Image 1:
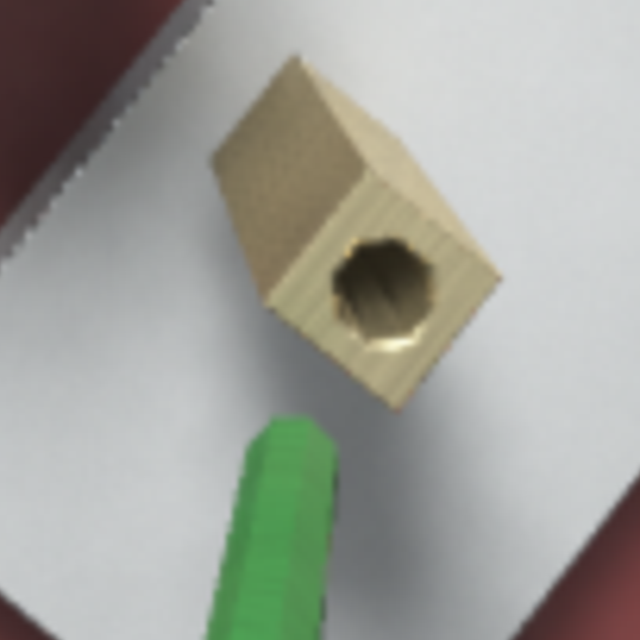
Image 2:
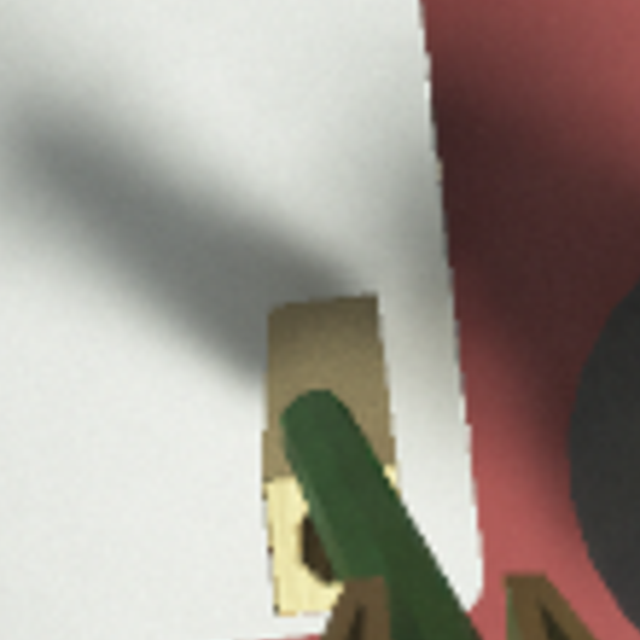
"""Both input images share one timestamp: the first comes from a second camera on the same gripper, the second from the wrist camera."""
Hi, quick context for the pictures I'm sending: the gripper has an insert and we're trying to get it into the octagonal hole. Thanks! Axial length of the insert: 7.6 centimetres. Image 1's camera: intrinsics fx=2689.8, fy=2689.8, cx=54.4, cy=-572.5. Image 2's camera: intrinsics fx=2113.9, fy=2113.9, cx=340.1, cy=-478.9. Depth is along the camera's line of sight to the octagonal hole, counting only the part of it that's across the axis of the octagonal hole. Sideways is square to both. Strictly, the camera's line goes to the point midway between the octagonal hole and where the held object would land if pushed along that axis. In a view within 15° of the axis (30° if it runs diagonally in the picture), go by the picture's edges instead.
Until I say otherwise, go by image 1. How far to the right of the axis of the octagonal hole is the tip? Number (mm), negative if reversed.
-12
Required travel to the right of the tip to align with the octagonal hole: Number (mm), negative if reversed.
12
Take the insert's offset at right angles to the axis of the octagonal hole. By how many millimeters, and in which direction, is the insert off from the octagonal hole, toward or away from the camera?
7 mm away from the camera
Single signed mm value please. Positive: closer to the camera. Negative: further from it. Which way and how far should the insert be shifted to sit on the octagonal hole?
7
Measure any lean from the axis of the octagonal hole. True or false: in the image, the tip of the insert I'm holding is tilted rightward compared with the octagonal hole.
True
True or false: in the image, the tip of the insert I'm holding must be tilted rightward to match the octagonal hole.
False
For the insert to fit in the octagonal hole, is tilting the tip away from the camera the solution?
No
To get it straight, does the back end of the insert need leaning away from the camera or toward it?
Away from the camera
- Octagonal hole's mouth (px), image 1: (384, 292)
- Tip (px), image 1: (292, 462)
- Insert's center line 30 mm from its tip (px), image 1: (271, 597)
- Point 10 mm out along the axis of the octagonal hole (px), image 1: (402, 326)
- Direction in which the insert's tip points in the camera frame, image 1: [0.13, 0.09, 0.99]
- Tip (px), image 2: (315, 427)
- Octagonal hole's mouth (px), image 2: (336, 540)
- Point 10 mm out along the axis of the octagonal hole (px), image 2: (338, 584)
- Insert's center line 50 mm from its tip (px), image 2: (404, 606)
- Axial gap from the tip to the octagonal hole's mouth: 7 mm
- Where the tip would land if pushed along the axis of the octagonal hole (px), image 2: (315, 402)
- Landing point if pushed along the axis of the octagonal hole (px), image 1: (283, 434)
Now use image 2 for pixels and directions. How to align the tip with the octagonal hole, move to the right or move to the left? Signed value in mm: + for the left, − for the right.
-2
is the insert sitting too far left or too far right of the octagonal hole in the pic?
too far left
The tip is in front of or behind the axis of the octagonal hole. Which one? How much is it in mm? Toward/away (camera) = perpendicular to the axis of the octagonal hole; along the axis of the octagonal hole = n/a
In front, 13 mm
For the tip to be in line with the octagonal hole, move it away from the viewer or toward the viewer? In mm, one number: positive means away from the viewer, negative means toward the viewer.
13
